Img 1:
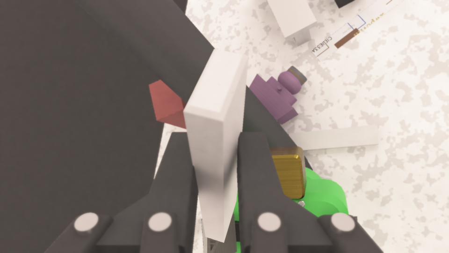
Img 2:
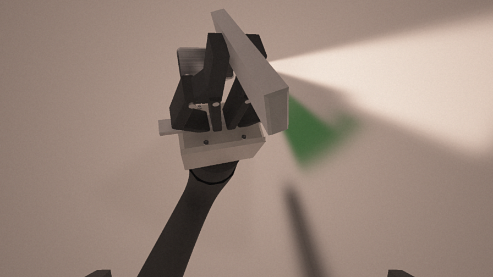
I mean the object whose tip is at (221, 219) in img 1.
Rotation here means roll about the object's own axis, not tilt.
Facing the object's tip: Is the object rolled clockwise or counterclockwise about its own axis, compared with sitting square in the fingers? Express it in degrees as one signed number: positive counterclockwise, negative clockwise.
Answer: 17

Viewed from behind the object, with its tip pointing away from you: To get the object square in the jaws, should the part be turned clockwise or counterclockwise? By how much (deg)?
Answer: counterclockwise, 17 degrees

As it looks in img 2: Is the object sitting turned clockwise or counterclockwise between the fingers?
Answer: counterclockwise
